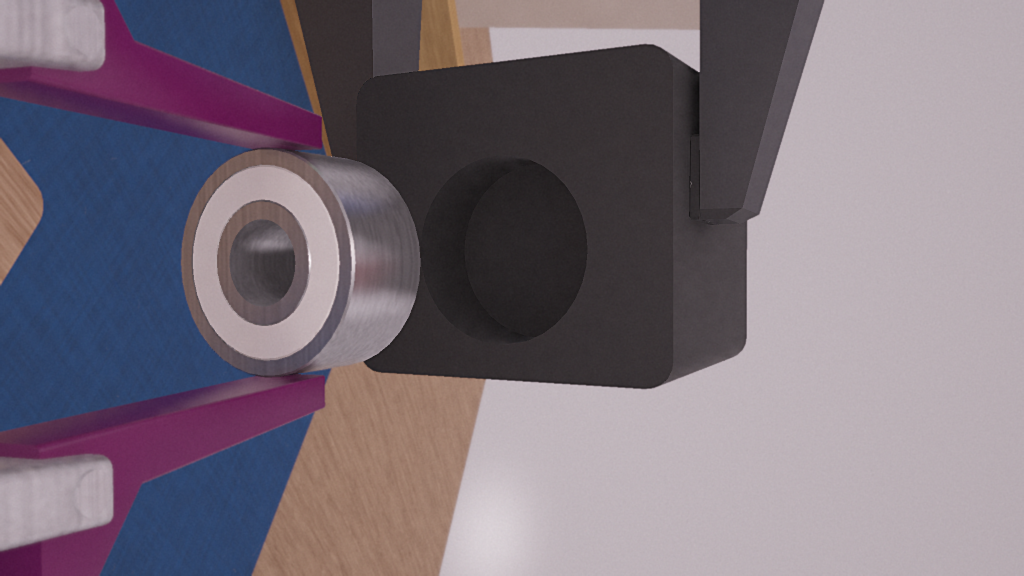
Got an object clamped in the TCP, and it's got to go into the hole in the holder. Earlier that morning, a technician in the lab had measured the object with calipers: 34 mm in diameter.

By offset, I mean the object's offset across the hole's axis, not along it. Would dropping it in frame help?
No

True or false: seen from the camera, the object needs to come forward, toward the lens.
True

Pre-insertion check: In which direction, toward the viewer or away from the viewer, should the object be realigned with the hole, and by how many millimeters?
Toward the viewer, 15.7 mm

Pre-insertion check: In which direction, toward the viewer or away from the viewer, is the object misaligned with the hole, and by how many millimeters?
Away from the viewer, 15.7 mm
